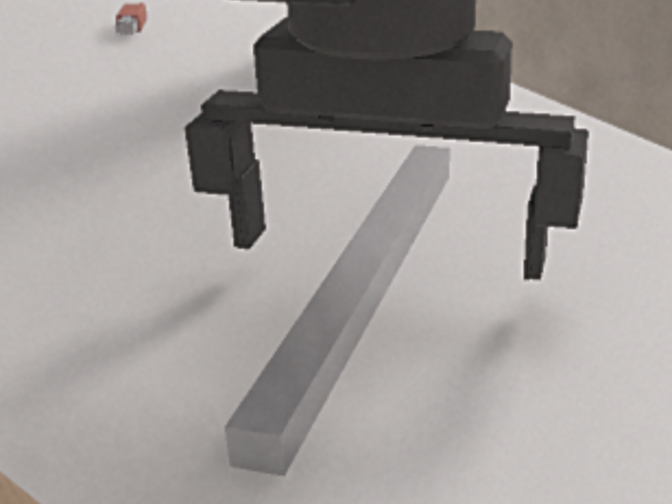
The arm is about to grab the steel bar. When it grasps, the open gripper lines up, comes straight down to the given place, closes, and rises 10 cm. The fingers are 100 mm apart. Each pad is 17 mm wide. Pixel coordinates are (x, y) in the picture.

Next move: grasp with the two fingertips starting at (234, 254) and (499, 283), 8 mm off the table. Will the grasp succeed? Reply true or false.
true
